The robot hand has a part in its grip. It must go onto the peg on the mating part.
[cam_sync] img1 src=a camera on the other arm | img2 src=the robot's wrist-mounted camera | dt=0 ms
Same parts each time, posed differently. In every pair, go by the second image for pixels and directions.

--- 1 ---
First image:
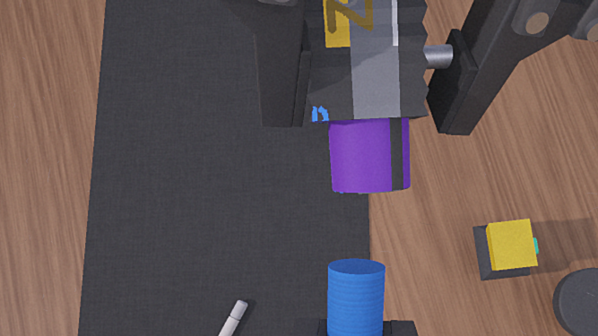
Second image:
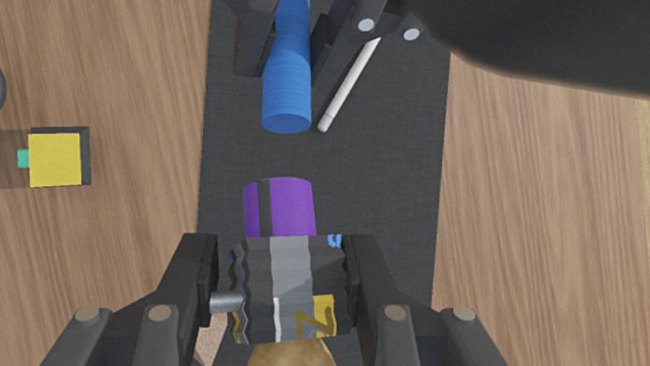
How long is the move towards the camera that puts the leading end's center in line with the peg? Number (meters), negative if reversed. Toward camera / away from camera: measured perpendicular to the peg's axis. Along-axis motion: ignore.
-0.0024
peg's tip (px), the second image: [286, 124]
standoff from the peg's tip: 0.0218 m

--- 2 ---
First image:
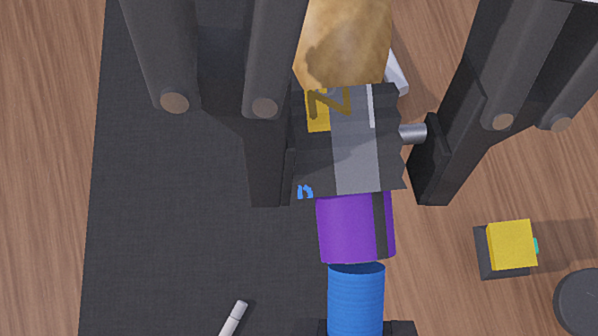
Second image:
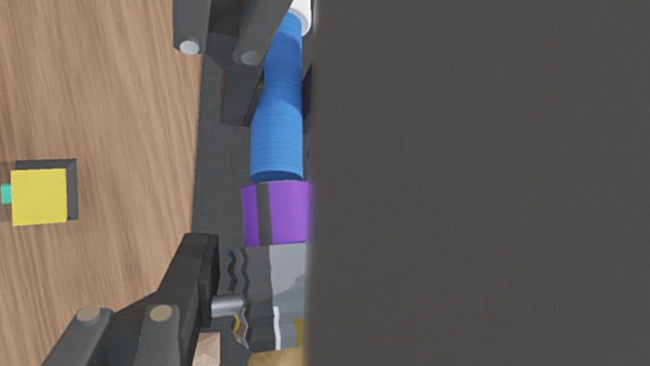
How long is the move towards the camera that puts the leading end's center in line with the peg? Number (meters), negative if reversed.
-0.0018
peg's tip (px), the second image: [276, 178]
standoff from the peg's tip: 0.0029 m

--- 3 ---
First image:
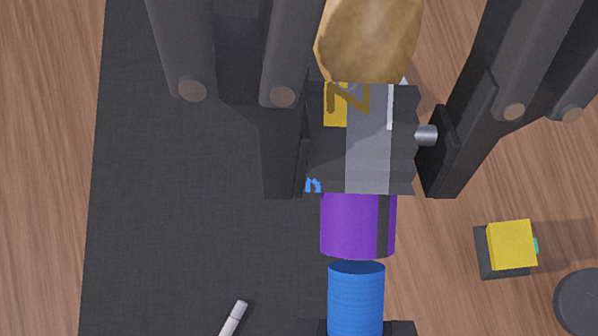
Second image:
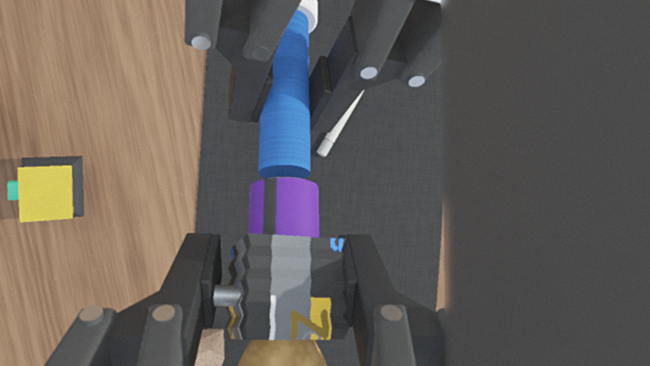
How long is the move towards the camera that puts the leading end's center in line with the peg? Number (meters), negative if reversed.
0.0000
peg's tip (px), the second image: [284, 173]
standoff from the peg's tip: 0.0044 m

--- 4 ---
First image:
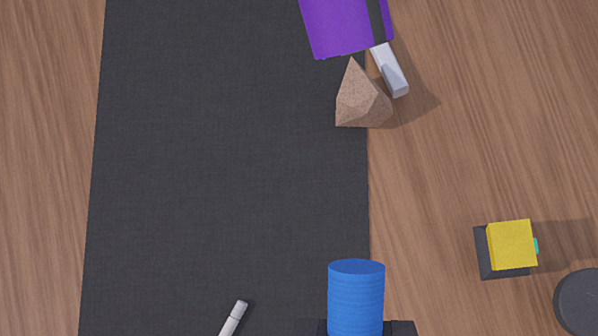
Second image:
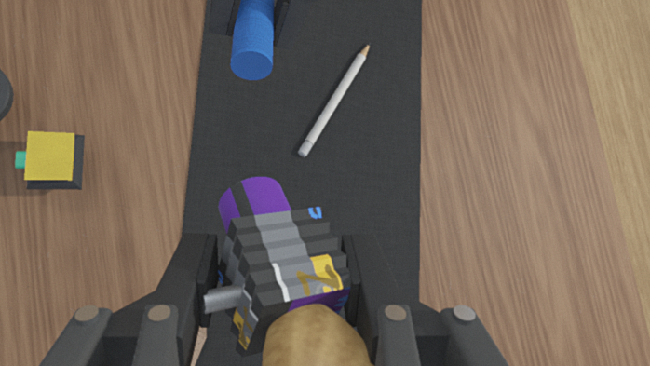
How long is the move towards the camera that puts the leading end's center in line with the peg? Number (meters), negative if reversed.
0.0002
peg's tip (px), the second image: [251, 66]
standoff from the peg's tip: 0.0560 m

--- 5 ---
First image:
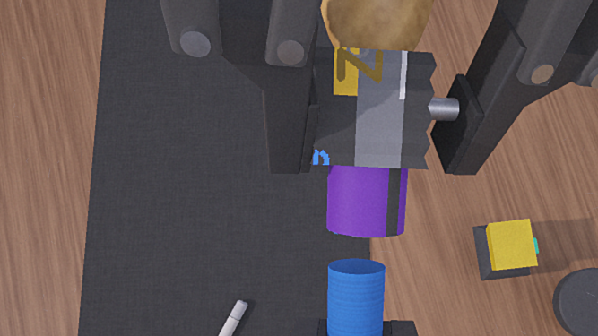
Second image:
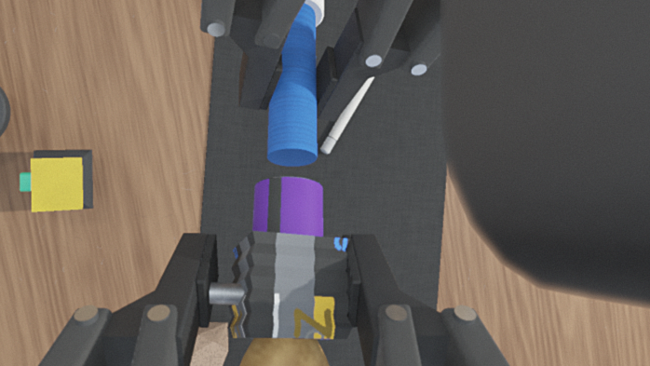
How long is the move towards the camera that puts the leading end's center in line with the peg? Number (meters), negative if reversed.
-0.0035
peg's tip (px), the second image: [292, 157]
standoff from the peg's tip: 0.0110 m
